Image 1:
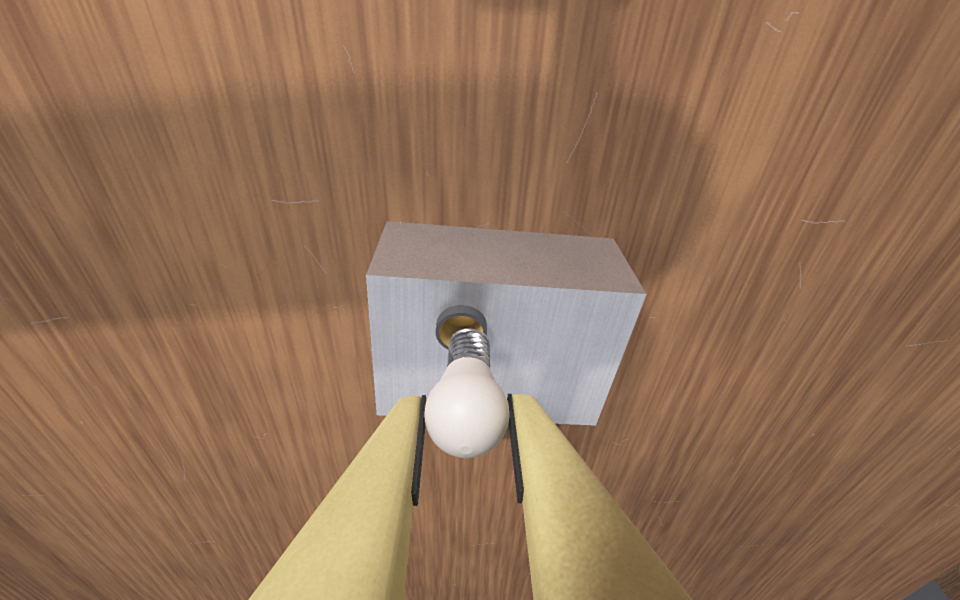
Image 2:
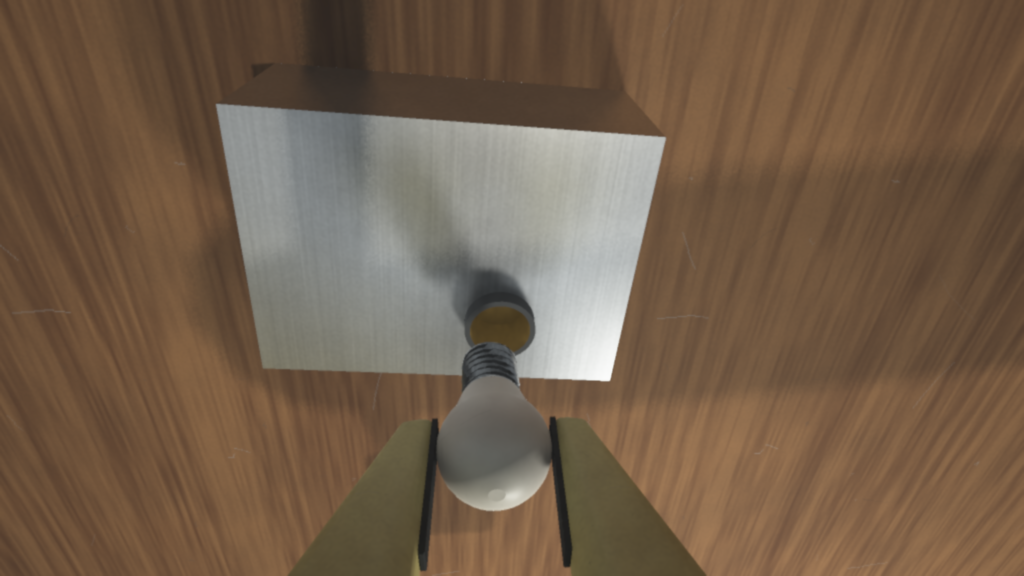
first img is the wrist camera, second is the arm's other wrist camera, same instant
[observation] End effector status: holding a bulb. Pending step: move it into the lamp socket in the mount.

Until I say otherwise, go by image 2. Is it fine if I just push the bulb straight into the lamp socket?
Not yet. Shift the bulb 2.7 mm right and 2.7 mm closer to the camera. Then guide it straight in.
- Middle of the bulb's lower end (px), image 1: [469, 342]
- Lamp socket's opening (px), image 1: [461, 333]
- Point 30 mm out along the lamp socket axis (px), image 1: [458, 410]
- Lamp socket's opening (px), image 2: [500, 331]
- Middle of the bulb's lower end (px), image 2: [489, 362]
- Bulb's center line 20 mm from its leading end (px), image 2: [493, 428]
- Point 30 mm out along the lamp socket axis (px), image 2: [505, 429]
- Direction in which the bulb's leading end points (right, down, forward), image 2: [-0.07, -0.50, 0.86]
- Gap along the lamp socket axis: 7.6 mm
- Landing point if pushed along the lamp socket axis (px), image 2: [488, 341]
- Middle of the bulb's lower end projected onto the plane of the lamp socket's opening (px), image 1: [469, 326]
